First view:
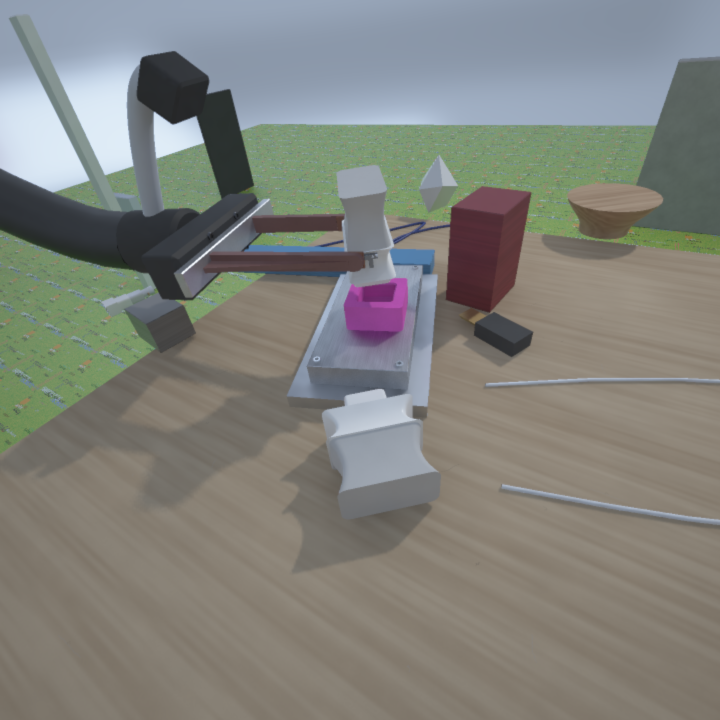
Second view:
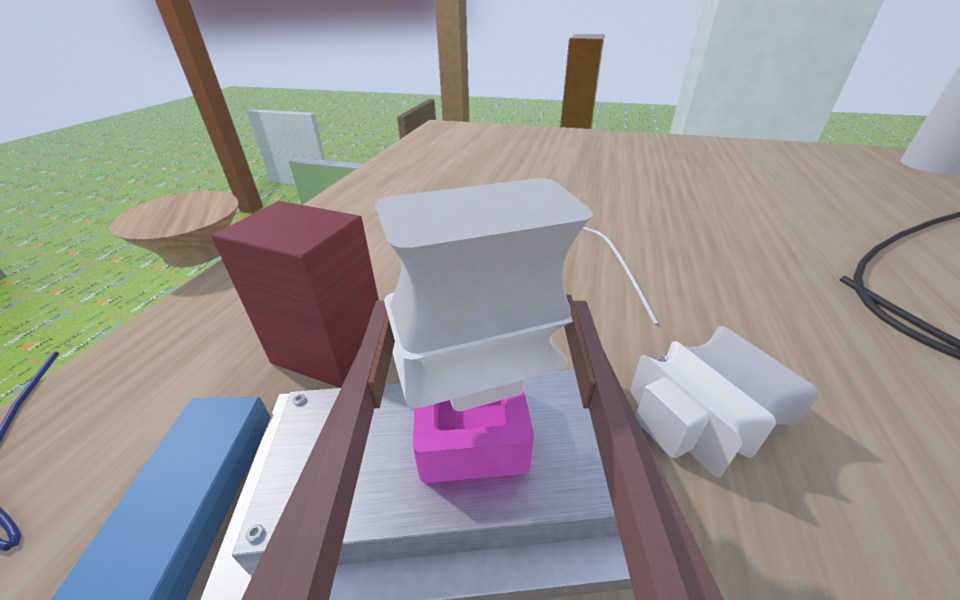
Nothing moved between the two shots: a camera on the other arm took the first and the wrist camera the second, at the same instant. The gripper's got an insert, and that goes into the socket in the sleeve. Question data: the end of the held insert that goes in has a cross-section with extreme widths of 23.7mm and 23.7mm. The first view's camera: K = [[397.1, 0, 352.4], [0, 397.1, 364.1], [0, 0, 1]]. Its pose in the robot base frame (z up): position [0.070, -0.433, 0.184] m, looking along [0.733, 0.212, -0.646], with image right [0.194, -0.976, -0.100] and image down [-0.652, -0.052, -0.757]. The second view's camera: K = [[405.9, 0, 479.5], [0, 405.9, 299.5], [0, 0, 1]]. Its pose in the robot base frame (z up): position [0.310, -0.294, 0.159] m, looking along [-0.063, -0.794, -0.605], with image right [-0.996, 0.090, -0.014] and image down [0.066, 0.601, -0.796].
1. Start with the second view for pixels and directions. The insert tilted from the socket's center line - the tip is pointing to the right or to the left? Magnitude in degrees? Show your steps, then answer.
Tip at x=478, y=376
50 mm back along its center line: x=482, y=246
If it were straight, that would be at x=474, y=244
The difference has a component of 7.1 px to the right
At about 3.89 px/mm, that's 7.1 / 3.89 = 1.8 mm
Its top leans asin(1.8 / 50) = 2° that way, so its tip points to the left
=> 2° left

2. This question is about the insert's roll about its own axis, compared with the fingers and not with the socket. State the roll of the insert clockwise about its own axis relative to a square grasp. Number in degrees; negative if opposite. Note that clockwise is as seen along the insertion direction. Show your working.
Across its tip, its midline runs from x=445, y=385 to x=509, y=368
Square in the fingers, that would run from x=444, y=376 to x=511, y=377
So it's rolled about 20° anticlockwise
=> -20

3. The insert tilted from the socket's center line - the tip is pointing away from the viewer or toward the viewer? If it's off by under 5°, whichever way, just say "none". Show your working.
Tip at x=478, y=376
50 mm back along its center line: x=482, y=246
If it were straight, that would be at x=474, y=244
The difference has a component of 2.3 px toward the viewer
At about 1.94 px/mm, that's 2.3 / 1.94 = 1.2 mm
Its top leans asin(1.2 / 50) = 1° that way, so its tip points away from the viewer
=> none

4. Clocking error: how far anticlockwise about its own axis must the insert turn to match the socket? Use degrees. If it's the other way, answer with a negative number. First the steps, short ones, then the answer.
Across its tip, its midline runs from x=445, y=385 to x=509, y=368
Matched to the socket, that would run from x=444, y=378 to x=511, y=374
So it's rolled about 15° anticlockwise
=> -15

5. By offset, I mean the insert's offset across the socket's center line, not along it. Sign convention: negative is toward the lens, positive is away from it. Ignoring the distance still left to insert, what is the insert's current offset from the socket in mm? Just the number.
-2.2

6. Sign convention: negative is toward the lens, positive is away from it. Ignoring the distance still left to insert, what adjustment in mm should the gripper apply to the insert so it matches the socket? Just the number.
2.2
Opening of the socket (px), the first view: x=376, y=291
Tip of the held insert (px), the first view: x=371, y=276
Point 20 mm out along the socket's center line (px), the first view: x=374, y=265
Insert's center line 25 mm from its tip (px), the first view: x=367, y=240
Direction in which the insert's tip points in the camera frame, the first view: [0.13, 0.73, 0.67]
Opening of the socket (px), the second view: x=470, y=397
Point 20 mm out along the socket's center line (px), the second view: x=468, y=358
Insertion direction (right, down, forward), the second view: [0.01, 0.80, 0.60]
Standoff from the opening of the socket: 13.4 mm
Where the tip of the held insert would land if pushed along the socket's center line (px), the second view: x=478, y=402
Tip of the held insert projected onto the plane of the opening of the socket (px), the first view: x=372, y=293

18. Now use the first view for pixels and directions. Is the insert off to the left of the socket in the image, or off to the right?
It's off to the left.

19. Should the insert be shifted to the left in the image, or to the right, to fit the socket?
It should be shifted to the right.

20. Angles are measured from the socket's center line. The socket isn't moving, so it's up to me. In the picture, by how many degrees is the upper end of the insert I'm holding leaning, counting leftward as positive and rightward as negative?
2°

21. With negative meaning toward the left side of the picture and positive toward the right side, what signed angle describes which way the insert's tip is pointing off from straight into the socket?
+2°
